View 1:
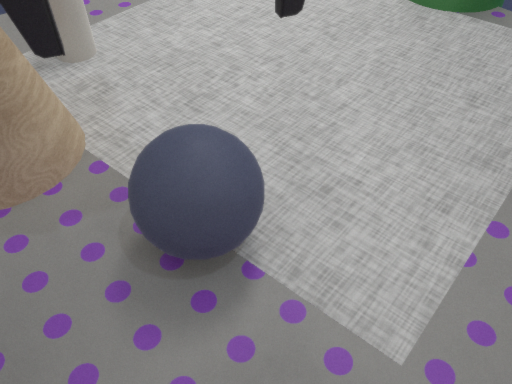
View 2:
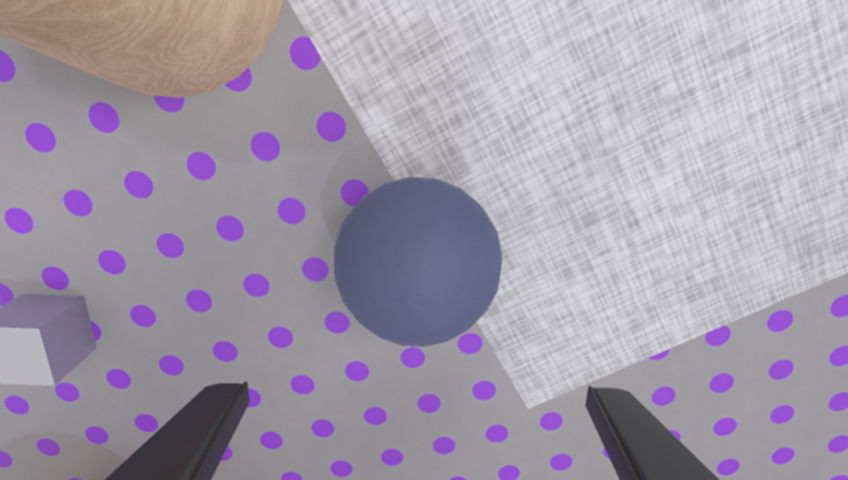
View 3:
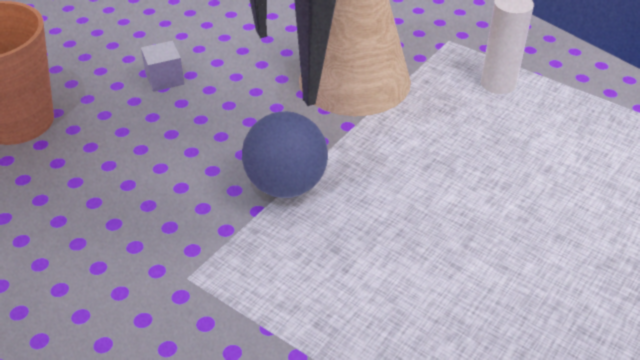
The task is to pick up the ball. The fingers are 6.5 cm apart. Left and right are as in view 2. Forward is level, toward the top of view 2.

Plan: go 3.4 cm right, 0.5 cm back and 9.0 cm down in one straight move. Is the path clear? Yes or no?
No
